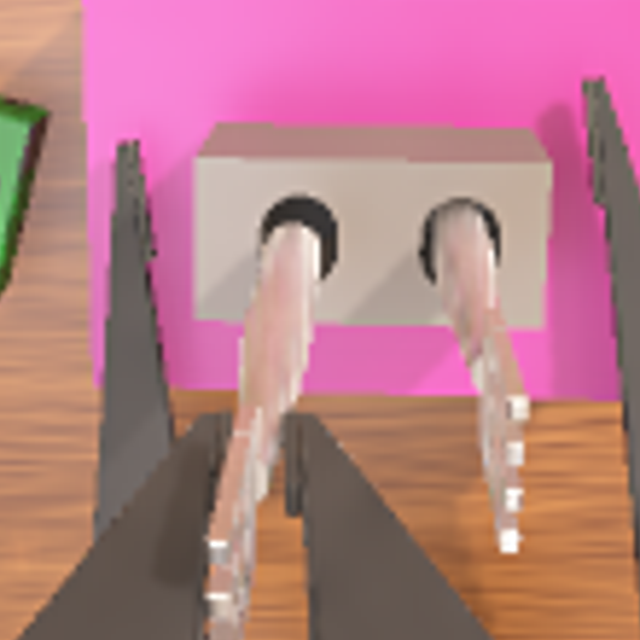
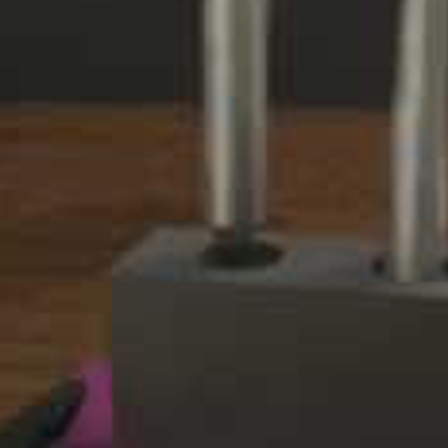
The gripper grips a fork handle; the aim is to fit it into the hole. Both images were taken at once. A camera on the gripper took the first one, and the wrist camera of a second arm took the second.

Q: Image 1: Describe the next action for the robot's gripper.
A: It's lined up and straight, so guide it straight in.

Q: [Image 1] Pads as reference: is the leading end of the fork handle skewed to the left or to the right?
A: right

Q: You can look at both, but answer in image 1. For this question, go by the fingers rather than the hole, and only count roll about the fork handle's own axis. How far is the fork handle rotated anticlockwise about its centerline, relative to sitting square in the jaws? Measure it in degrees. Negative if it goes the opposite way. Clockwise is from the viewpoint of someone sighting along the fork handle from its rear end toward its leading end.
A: 0
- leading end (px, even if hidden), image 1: (293, 254)
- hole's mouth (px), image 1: (298, 242)
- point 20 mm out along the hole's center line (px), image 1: (293, 269)
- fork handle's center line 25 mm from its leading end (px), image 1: (286, 289)
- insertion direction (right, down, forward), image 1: [0.08, -0.30, 0.95]
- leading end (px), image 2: (234, 239)
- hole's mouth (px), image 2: (240, 254)
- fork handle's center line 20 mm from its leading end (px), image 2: (234, 120)
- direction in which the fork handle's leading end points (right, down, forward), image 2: [-0.02, 0.93, 0.36]
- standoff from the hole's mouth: 2.9 mm
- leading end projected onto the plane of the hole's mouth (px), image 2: (234, 256)
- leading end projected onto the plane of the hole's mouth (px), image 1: (294, 250)
